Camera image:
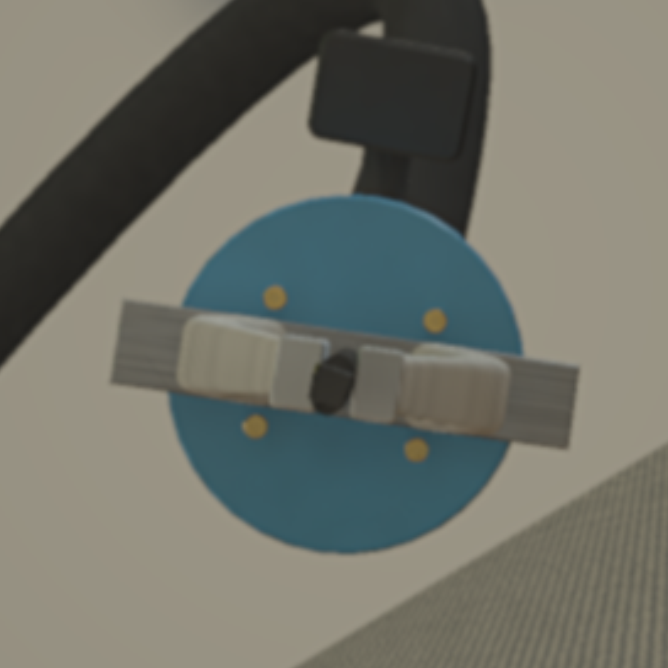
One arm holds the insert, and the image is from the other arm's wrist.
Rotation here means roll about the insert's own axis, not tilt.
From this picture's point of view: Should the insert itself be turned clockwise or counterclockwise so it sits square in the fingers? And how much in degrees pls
counterclockwise, 12°
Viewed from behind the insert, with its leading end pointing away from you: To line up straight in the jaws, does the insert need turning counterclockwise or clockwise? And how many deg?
clockwise, 12°
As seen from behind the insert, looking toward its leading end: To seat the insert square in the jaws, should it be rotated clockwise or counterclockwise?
clockwise
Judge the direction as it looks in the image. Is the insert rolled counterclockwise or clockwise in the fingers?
clockwise
